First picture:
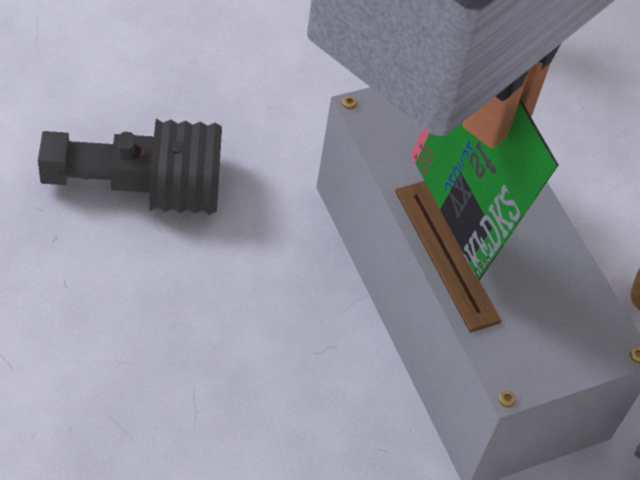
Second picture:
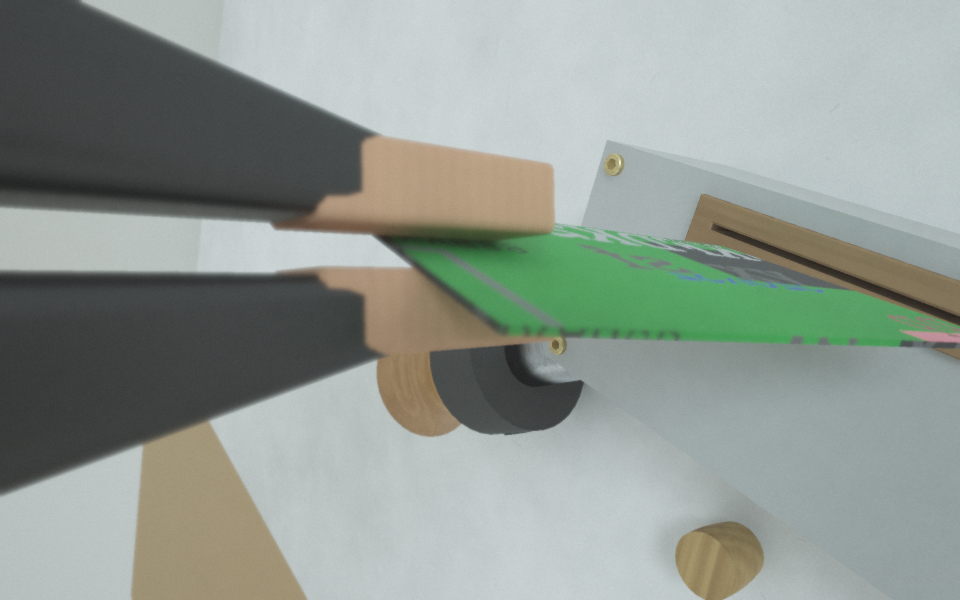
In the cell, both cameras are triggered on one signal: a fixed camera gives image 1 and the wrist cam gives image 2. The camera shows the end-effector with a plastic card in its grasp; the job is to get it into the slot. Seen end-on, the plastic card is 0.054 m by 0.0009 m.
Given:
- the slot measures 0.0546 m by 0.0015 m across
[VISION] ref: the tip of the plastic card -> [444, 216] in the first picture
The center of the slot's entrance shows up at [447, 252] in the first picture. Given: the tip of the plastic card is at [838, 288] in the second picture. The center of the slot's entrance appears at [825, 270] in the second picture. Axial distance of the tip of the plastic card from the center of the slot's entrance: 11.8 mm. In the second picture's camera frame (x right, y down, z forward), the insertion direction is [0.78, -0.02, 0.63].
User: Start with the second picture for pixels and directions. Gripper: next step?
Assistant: Swing the plastic card's back end 3° toward the bottom of the picture and 9° to the near side, pivoting on its tip. Turn it 4° clockwise, as seen from its back end. Shift the plastic card 3.3 mm toward the top of the picture and 7.2 mm to the far side. Then guide it straight in.

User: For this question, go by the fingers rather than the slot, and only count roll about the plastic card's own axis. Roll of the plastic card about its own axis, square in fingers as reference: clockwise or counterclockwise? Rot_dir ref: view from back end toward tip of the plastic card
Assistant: Clockwise
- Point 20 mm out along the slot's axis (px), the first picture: [457, 220]
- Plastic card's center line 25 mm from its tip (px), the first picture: [462, 184]
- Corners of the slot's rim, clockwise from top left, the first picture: [415, 197], [418, 196], [480, 310], [476, 311]
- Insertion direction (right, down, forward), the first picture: [-0.10, 0.57, 0.82]
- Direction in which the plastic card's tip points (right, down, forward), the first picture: [-0.17, 0.43, 0.89]
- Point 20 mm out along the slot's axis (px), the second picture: [776, 268]
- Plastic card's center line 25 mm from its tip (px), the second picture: [745, 278]
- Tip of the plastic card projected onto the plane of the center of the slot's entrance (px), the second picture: [865, 287]
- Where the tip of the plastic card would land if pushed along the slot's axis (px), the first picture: [438, 235]

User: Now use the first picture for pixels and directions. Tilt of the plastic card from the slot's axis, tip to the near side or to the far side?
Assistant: Far side

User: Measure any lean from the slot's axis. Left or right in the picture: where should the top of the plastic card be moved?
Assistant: Left

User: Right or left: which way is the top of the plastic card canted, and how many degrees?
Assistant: Right, 6 degrees
